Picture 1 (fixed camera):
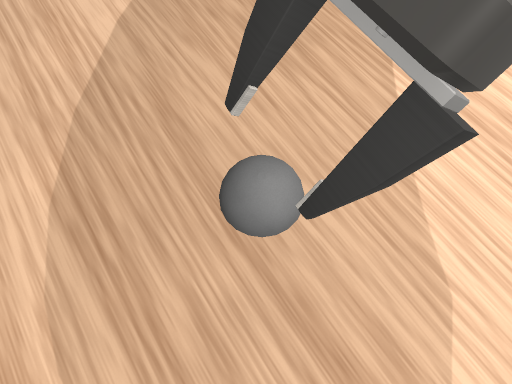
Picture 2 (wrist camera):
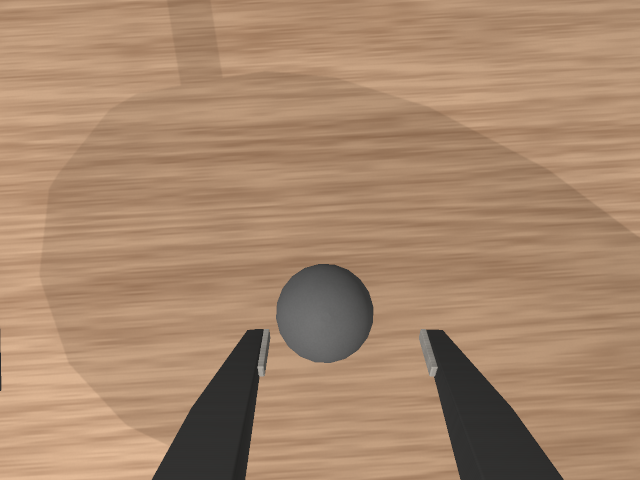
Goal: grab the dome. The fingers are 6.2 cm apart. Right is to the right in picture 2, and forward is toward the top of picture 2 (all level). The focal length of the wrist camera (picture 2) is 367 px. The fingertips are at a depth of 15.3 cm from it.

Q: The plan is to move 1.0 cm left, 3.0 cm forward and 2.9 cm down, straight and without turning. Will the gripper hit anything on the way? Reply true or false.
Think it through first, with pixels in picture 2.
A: Path of the gripper's tip: (344, 333) to (321, 264)
Height above the table: 2.4 cm to -0.4 cm
After 3.4 cm, a finger hits the table at (392, 280).
Answer: true
